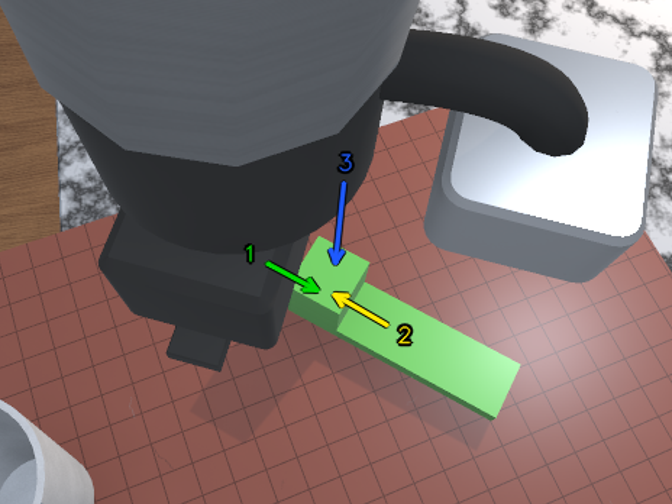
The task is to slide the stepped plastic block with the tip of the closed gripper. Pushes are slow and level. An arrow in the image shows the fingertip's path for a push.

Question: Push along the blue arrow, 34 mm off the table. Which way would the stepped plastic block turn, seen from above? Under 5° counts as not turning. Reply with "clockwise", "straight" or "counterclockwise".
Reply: counterclockwise
